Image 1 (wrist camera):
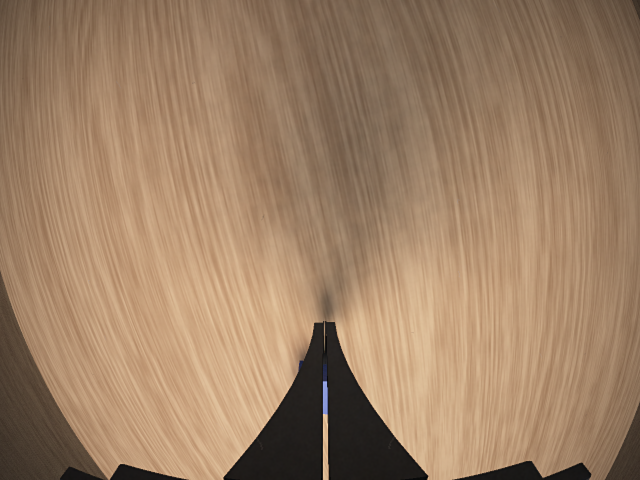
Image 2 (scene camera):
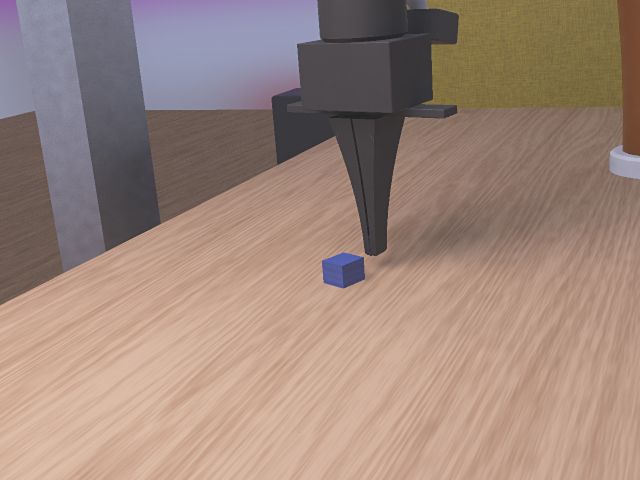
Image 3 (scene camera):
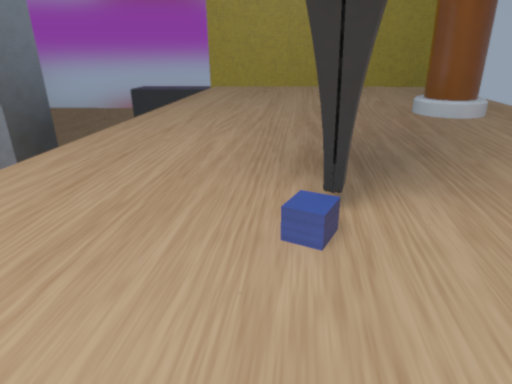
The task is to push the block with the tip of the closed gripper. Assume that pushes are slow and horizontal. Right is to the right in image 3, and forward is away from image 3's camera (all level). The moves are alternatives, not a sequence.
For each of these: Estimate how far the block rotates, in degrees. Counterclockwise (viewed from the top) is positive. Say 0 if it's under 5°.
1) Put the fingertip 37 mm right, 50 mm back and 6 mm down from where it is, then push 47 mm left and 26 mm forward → 23
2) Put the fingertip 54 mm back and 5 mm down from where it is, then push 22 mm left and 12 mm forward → -35
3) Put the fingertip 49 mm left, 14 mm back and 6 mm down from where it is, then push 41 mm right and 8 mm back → -45
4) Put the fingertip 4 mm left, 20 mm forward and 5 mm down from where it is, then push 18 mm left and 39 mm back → 23
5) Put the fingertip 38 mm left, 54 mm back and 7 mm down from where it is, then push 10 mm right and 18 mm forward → -18
